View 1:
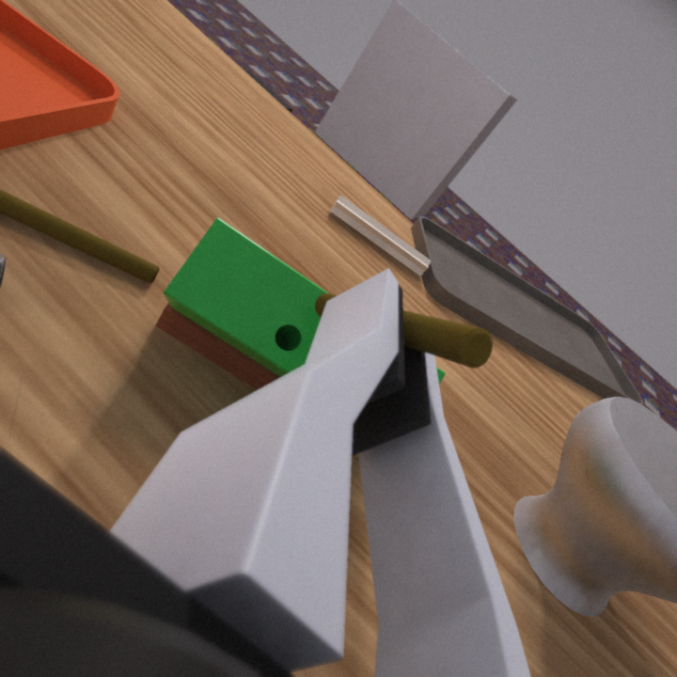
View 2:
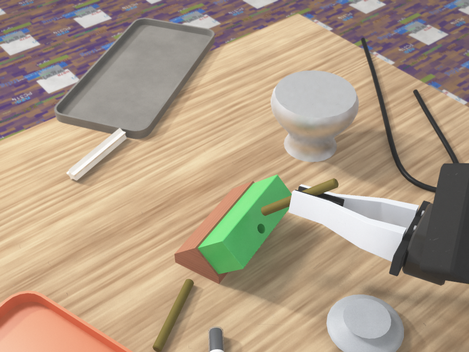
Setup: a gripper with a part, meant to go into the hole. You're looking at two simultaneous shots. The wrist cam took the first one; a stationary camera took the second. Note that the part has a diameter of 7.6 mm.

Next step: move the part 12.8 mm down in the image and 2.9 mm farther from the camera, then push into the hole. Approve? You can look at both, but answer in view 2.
No. Swing the part's rear end 4° down in the image and 19° closer to the camera, pivoting on its tip. Then make that move, and push it straight in.

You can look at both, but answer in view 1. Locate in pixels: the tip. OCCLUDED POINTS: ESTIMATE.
(325, 305)

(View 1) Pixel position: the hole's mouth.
(288, 337)

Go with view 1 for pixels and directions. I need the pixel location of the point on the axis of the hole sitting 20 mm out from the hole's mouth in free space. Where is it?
(298, 332)

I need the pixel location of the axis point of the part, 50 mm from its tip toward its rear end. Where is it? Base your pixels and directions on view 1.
(421, 332)

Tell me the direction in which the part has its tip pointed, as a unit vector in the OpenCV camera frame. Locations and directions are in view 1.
[-0.45, -0.17, 0.88]

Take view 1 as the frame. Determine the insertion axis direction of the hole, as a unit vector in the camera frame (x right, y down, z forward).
[-0.24, 0.08, 0.97]

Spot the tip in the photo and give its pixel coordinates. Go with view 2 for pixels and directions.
(263, 211)

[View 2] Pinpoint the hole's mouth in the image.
(261, 228)

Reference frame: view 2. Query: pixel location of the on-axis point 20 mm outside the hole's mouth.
(277, 224)

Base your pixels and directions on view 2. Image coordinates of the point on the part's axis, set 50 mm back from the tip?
(315, 190)

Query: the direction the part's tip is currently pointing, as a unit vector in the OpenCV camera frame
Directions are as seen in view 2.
[-0.79, 0.35, 0.50]

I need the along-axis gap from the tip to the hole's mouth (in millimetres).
11.2 mm

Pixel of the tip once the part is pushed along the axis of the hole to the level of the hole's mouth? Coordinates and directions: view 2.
(254, 214)

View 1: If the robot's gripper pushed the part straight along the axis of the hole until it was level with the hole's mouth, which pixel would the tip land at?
(318, 310)
